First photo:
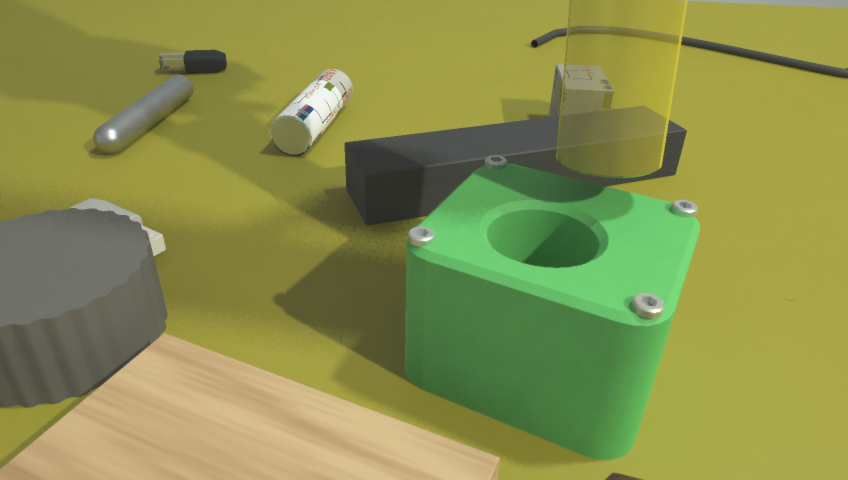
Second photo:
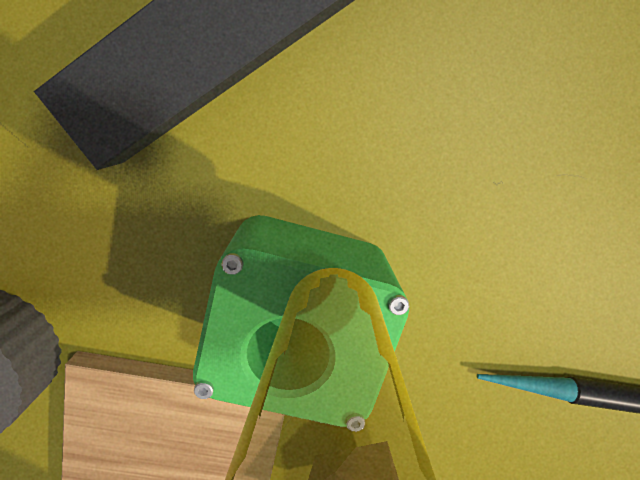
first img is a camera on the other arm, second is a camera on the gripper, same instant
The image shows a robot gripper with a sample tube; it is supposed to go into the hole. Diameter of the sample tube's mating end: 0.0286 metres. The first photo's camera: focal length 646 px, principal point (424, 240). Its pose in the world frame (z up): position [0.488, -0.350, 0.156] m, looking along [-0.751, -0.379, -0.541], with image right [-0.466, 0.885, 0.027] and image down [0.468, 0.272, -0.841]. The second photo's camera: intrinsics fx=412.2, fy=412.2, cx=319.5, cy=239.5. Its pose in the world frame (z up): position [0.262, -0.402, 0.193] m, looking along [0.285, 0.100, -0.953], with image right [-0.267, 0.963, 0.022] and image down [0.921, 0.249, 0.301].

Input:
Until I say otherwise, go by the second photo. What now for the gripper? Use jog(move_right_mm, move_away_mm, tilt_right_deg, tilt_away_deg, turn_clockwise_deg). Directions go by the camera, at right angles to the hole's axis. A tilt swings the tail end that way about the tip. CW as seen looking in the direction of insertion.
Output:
jog(-14.8, 23.7, 3, 8, 0)
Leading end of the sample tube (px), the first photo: (607, 163)
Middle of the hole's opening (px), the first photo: (543, 231)
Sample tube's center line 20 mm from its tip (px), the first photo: (616, 91)
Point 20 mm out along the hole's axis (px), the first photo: (553, 162)
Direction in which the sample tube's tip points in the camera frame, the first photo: [0.00, 0.91, 0.41]
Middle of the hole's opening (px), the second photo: (288, 358)
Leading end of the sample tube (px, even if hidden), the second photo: (333, 311)
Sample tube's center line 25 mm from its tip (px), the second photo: (332, 345)
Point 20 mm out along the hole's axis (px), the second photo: (284, 395)
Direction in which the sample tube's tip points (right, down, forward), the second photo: [0.04, -0.17, 0.99]
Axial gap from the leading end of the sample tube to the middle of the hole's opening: 10.7 mm
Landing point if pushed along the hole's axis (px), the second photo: (331, 297)
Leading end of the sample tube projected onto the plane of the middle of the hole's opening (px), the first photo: (600, 196)
